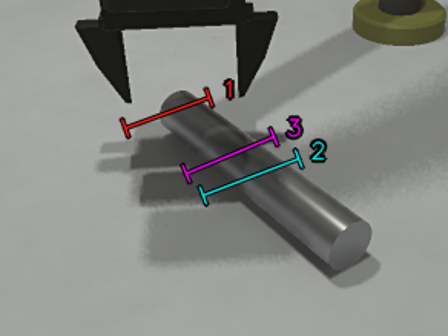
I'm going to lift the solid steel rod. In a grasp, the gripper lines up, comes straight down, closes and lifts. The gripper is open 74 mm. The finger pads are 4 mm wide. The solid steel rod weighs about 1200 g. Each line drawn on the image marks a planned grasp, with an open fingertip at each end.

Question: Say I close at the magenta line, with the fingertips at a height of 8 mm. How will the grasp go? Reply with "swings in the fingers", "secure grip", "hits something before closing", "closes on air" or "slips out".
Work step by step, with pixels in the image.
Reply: Open fingertips: (186, 173) and (273, 136)
Way in: clear.
The fingers overlap it by 24 mm from their tips.
Width at the pads: 32 mm
Once gripped, the pads press on it head-on.
Weight: about 1200 g
Center of mass: (252, 168), 32 mm horizontally from the middle of where it's gripped
That's more twist than the pads can resist.
Answer: swings in the fingers
